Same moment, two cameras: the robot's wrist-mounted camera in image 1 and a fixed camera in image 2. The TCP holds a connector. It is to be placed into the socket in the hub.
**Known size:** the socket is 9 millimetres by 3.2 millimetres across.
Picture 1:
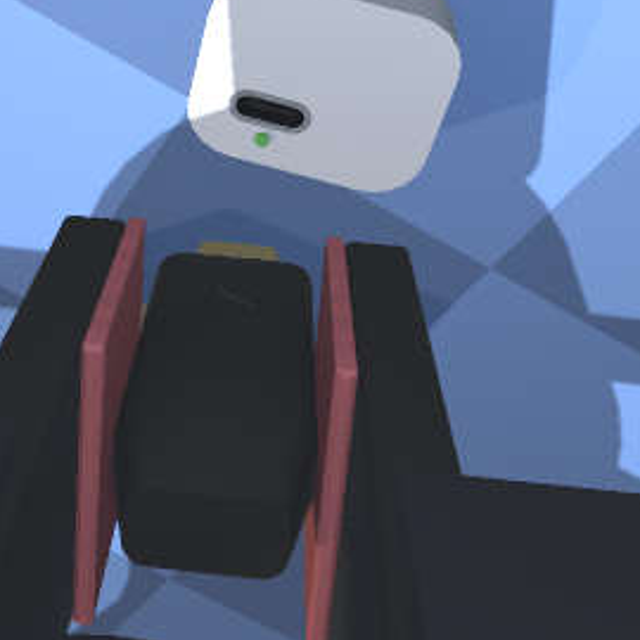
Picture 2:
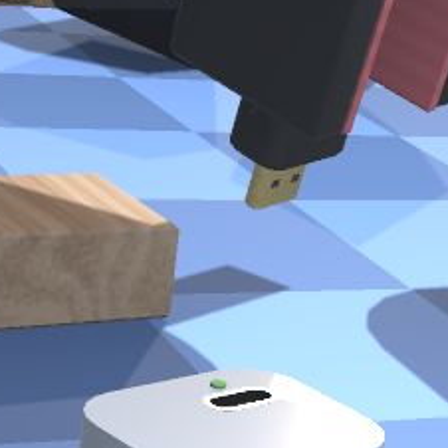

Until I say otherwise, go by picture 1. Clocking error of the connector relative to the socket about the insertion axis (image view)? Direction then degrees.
CCW 10 deg
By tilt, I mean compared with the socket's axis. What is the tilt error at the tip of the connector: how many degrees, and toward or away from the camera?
13° away from the camera
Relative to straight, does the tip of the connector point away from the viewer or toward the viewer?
away
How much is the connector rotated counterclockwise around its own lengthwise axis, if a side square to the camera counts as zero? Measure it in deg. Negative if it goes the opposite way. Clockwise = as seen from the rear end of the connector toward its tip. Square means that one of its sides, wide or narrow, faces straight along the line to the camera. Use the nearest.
+2
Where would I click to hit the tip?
[238, 253]
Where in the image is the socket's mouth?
[269, 111]
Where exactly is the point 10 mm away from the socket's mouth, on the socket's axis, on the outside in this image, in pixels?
[261, 160]
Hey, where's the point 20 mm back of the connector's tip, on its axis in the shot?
[222, 387]
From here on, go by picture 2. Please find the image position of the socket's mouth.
[241, 398]
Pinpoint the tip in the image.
[270, 200]
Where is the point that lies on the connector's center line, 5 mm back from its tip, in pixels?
[281, 163]
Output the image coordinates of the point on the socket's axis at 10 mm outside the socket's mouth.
[251, 322]
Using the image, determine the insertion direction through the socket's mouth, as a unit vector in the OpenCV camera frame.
[-0.13, 0.94, 0.30]
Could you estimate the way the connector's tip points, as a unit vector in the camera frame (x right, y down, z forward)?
[-0.27, 0.84, 0.46]
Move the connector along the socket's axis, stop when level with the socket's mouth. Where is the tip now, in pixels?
[244, 397]
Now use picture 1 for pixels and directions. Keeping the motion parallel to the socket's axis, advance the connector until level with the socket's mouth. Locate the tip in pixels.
[264, 111]
